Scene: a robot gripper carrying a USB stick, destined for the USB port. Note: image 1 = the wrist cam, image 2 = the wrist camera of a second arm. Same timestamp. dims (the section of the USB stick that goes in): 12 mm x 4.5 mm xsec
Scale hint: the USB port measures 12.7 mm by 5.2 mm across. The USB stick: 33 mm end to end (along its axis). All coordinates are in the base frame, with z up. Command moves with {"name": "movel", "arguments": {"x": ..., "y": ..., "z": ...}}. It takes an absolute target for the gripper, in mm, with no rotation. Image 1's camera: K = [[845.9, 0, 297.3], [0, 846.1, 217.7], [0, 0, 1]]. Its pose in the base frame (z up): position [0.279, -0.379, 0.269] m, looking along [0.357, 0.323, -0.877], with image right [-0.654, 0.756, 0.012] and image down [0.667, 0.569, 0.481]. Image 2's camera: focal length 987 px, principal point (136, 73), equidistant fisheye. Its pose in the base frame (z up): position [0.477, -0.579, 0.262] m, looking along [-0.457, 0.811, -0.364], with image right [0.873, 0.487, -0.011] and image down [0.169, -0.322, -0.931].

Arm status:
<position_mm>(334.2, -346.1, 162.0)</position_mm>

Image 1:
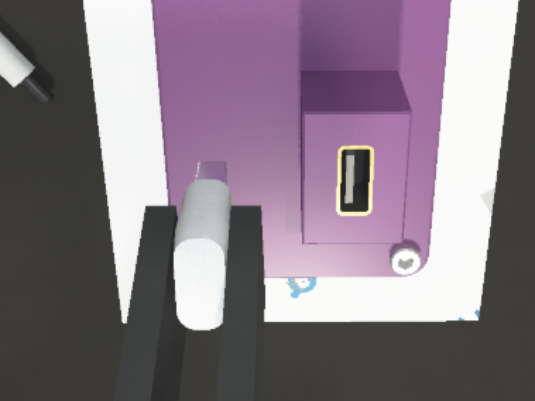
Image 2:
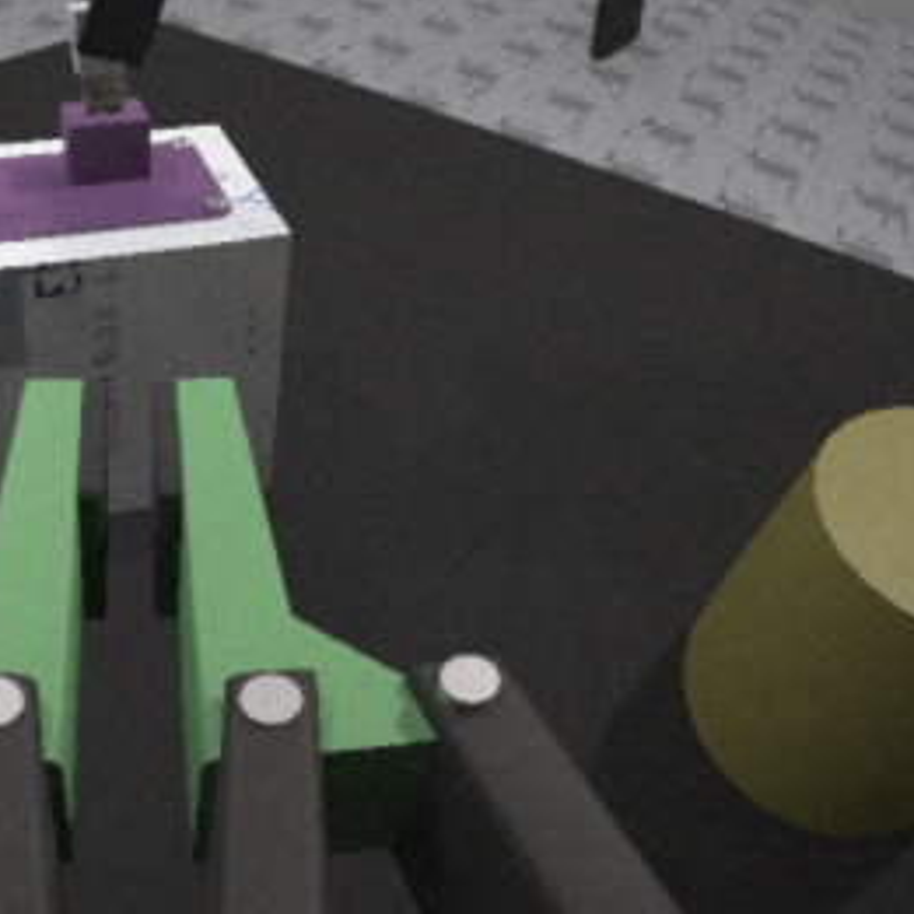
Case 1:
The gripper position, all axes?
(334.2, -346.1, 162.0)
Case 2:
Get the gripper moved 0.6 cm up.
{"name": "movel", "arguments": {"x": 334.2, "y": -346.1, "z": 168.0}}
